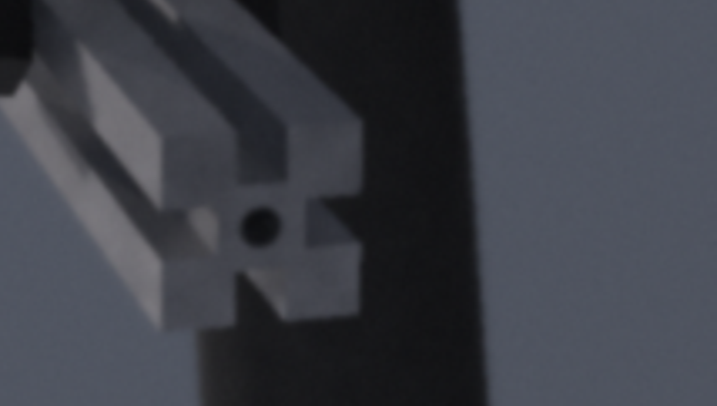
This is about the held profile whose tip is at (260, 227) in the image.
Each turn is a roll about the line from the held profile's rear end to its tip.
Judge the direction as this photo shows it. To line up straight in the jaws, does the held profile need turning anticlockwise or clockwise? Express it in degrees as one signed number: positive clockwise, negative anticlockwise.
8
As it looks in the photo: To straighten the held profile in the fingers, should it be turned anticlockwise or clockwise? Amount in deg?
8° clockwise
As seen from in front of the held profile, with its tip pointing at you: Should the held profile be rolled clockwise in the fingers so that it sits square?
yes
